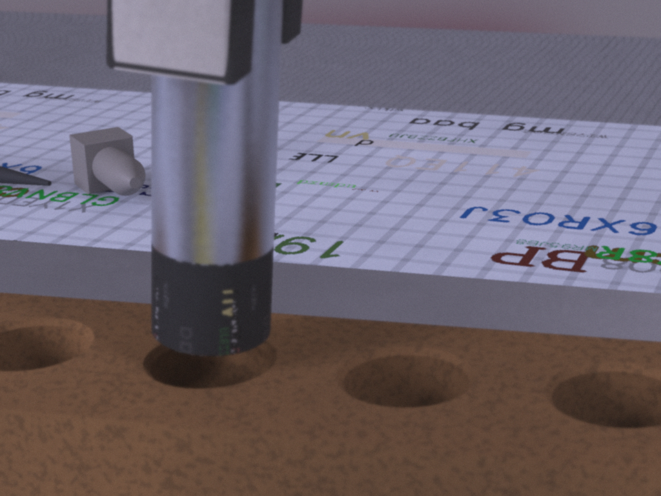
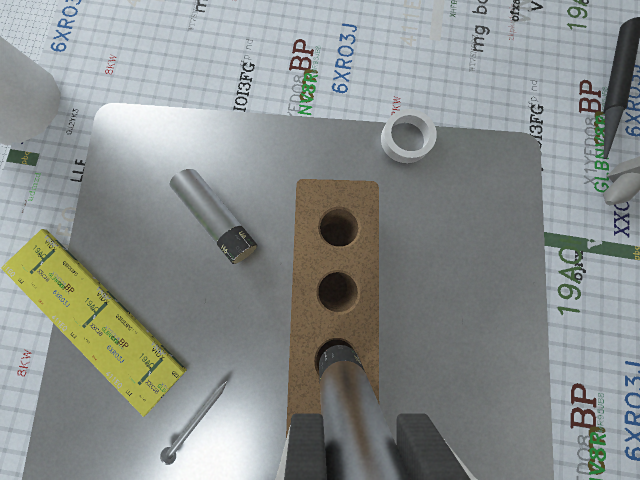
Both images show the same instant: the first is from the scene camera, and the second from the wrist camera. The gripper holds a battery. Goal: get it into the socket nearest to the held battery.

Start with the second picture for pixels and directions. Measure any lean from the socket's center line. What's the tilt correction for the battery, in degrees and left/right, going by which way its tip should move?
2° left
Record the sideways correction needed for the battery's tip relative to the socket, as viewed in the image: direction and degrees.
Left, 2°
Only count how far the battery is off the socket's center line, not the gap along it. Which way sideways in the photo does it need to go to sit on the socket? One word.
left
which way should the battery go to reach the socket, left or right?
left
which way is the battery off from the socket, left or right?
right
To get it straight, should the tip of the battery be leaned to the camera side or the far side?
Lean it 5° to the far side.
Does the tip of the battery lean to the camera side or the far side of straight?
It leans to the camera side, by 5°.
